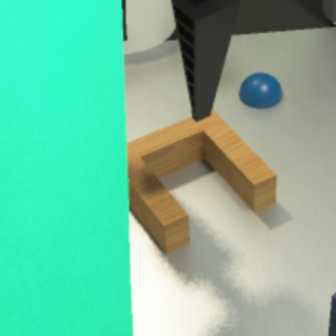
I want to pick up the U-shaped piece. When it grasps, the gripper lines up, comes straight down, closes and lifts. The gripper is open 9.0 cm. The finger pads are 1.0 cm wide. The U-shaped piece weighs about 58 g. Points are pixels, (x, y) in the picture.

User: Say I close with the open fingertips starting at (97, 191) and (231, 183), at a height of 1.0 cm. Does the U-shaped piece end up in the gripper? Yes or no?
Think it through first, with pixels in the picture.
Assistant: Way in: a finger hits the U-shaped piece at (232, 161).
Answer: No
